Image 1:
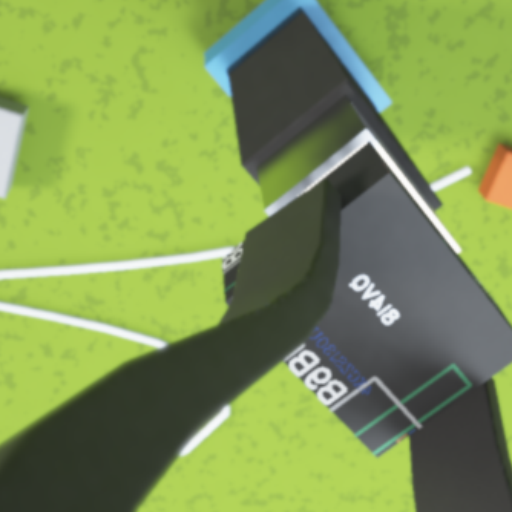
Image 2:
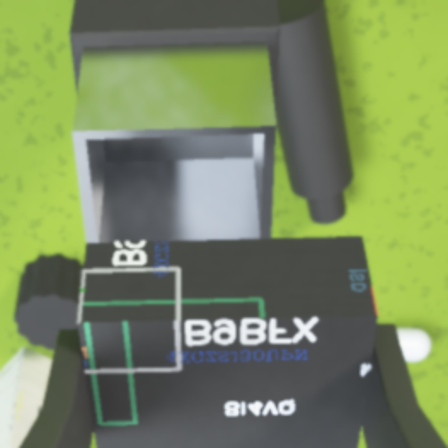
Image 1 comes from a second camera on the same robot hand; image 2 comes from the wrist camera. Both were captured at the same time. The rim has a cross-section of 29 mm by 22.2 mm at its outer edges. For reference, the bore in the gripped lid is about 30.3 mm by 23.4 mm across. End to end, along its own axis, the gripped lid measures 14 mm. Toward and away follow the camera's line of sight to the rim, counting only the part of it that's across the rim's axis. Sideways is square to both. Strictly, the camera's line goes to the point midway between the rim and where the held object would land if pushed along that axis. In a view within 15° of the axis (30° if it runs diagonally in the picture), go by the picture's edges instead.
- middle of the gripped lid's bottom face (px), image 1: (365, 282)
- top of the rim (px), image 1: (365, 231)
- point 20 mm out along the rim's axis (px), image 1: (385, 277)
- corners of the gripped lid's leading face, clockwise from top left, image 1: (221, 257), (369, 139), (498, 305), (361, 404)
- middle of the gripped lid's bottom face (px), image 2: (223, 318)
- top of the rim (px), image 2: (176, 192)
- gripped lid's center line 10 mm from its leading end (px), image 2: (226, 373)
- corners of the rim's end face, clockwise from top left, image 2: (72, 131), (276, 125), (271, 248), (88, 253)
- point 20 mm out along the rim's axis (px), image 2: (176, 279)
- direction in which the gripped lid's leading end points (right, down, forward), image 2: [0.00, -0.74, 0.67]
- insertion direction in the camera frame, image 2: [0.00, -0.74, 0.67]
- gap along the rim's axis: 29.7 mm
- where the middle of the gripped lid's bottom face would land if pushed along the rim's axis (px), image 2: (218, 183)
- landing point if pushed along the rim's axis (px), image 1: (337, 211)
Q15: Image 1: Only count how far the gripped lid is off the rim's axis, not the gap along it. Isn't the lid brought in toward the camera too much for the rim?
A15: Yes
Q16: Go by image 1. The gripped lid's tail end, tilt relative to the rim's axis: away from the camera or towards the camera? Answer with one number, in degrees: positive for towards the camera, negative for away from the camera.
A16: 0
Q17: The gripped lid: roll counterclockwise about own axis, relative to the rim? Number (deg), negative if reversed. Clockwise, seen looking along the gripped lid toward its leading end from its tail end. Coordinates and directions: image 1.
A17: 0
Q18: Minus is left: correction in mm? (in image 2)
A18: -6.2 mm
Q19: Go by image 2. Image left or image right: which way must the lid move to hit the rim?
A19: Image left
